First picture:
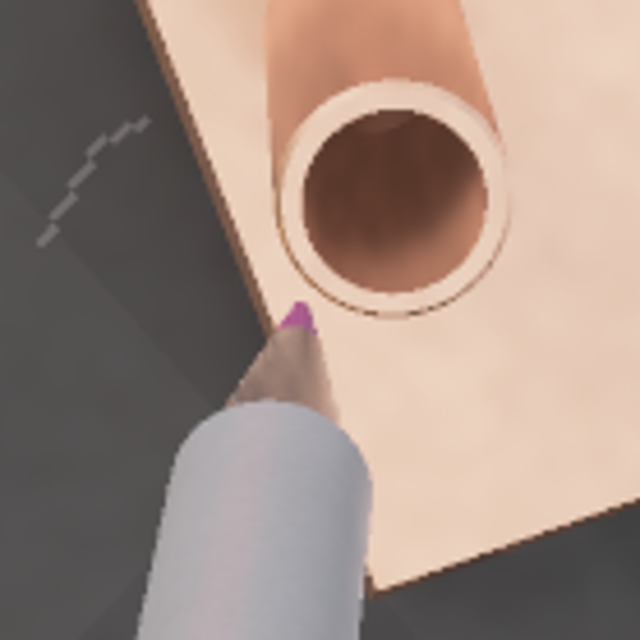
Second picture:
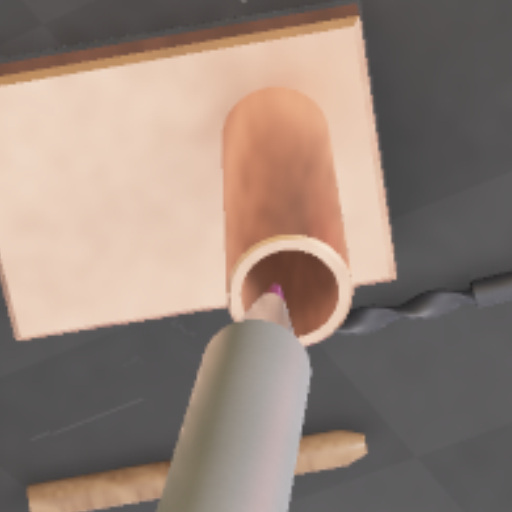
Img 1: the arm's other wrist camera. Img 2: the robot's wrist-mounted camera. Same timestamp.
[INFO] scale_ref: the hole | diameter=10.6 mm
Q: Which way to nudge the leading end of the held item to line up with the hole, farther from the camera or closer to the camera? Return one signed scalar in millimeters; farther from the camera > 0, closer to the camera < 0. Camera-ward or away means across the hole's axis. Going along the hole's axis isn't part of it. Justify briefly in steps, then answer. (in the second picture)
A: The second picture: leading end at (275, 288), hole at (289, 294)
The first picture: leading end at (301, 309), hole at (394, 202)
Let g be the gap along the axis, d the offset away from the second picture's camera, and s the offset to the right in the second picture
s ≈ -1.4 mm
In the second picture it looks -0.7 mm out along the axis: 0.45 g + 0.89 d + 0.01 s = -0.7
In the first picture it looks -6.0 mm across the axis (right is positive): 1.0 d - 0.09 s = -6.0
Solving: g = 10.6 mm, d = -6.1 mm
Final answer: 6.1
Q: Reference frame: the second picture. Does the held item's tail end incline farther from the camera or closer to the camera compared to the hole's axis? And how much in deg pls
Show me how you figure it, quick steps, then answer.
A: If it were straight, the held item would be seen about 27° from end-on
It's seen about 20° from end-on
Its tail end leans 27 - 20 = 7° closer to the camera, so its leading end points farther from the camera
Final answer: Closer, 7°
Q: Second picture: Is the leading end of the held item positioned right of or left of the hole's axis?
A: Left
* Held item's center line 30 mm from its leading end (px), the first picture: (259, 571)
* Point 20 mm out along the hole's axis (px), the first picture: (412, 302)
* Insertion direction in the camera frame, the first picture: [-0.03, -0.47, 0.88]
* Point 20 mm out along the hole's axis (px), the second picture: (298, 385)
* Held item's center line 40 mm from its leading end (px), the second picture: (236, 453)
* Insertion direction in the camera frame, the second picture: [-0.02, -0.52, 0.85]
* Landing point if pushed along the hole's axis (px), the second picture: (271, 243)
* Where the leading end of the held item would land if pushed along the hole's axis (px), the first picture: (296, 256)
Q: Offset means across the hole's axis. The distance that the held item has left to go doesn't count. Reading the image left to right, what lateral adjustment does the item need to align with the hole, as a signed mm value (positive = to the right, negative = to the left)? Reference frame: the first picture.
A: +5.9 mm
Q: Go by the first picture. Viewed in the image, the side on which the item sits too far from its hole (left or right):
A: Left
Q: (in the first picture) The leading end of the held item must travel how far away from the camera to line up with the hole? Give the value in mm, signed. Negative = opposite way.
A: -2.3
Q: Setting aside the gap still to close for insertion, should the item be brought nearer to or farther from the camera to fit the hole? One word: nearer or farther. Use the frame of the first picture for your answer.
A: nearer
